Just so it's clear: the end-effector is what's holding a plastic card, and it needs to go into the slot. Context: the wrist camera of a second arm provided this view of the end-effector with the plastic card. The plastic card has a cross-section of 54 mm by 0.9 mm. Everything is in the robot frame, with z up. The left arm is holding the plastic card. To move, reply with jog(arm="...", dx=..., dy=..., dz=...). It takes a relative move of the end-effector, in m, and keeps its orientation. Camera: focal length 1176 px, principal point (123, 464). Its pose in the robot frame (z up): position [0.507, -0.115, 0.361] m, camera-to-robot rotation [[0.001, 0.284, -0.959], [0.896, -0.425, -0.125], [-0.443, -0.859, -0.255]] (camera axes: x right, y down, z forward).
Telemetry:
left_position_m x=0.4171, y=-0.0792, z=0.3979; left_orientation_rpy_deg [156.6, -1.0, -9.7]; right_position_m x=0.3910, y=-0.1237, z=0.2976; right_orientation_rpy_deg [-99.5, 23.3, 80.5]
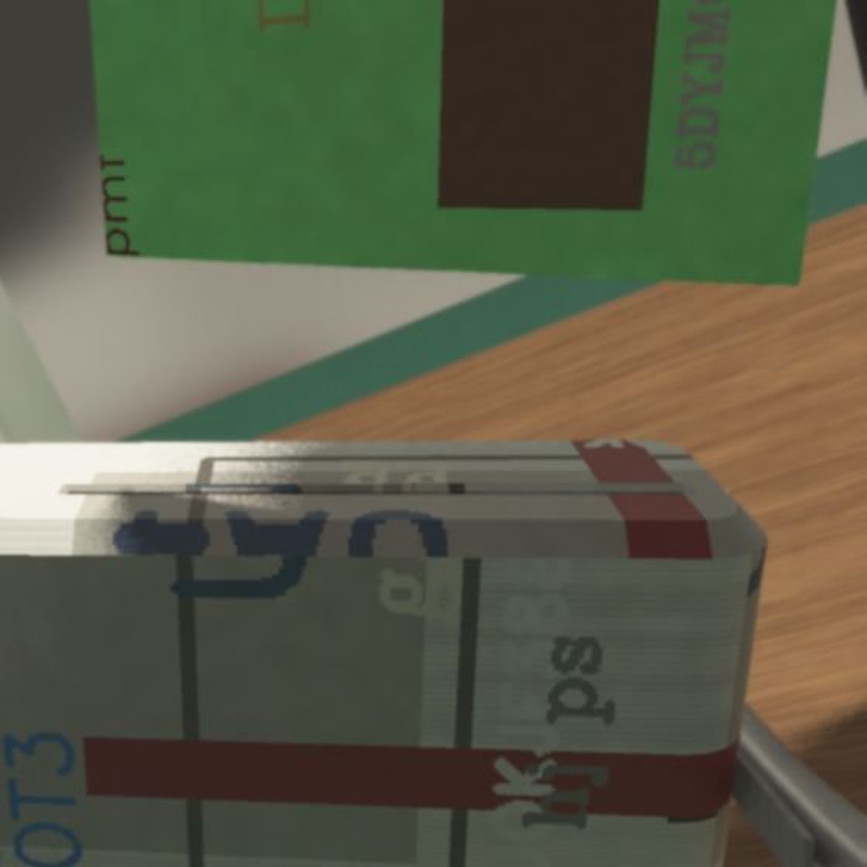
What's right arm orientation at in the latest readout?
[-99.5, 23.3, 80.5]
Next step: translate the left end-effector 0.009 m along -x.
jog(arm="left", dx=-0.0090, dy=0.0000, dz=0.0000)
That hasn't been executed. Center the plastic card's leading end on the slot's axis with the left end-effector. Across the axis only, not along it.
jog(arm="left", dx=-0.0083, dy=-0.0007, dz=0.0008)
